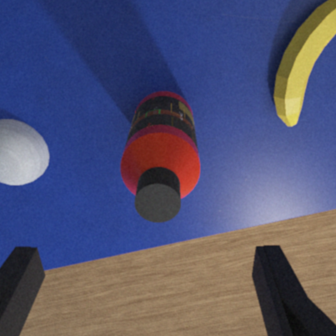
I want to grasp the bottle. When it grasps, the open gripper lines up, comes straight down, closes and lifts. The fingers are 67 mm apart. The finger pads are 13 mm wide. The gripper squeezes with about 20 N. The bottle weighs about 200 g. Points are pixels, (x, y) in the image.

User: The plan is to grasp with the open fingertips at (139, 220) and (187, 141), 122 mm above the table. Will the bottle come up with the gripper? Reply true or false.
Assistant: true
